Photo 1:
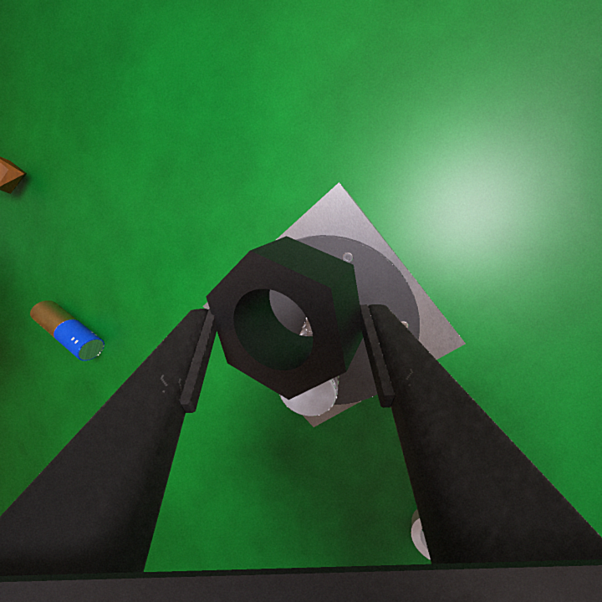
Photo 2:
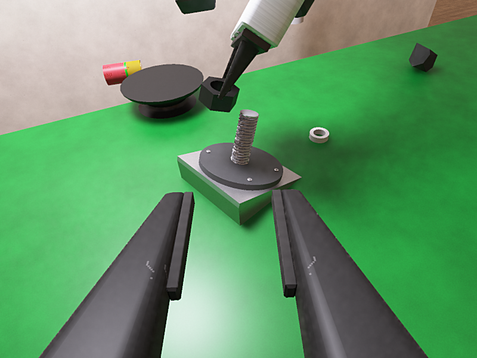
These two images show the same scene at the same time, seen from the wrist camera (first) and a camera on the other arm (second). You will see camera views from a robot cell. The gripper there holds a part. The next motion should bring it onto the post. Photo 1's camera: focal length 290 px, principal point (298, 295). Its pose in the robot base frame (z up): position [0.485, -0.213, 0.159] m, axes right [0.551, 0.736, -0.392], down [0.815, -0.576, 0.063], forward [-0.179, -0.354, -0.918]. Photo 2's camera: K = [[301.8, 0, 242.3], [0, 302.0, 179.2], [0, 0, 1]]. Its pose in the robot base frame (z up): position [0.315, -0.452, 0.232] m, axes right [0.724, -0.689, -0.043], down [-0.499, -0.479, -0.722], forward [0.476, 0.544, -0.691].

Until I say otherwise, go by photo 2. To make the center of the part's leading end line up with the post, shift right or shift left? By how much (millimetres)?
Right, 32.8 mm

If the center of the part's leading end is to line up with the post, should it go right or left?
Right

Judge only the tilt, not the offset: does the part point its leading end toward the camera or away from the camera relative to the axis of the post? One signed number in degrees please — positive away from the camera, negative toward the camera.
13

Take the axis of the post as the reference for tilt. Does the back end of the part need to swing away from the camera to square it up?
Yes

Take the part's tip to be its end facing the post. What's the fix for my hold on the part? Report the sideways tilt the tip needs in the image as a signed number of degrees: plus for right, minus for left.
5°

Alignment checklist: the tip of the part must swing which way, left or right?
right

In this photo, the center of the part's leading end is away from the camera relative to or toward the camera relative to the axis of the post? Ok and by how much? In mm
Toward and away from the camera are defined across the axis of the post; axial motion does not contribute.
Toward, 3.5 mm

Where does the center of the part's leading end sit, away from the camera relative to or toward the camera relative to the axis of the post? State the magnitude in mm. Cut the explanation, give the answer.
Toward, 3.5 mm
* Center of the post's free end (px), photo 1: (306, 393)
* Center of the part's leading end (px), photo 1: (301, 303)
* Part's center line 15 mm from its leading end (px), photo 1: (275, 327)
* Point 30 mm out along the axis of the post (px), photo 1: (284, 474)
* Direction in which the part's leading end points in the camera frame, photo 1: [0.42, -0.35, 0.84]
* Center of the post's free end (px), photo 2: (249, 112)
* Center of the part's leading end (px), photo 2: (217, 102)
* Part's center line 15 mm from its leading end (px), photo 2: (220, 88)
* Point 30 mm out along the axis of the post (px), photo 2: (256, 82)
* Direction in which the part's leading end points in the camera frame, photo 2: [-0.26, 0.69, 0.68]
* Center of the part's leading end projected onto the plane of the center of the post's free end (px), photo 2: (216, 107)
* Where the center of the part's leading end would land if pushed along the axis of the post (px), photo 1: (305, 297)

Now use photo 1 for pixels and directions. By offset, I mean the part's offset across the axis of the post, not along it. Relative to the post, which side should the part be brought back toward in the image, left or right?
Right

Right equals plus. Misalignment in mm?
-10.3 mm
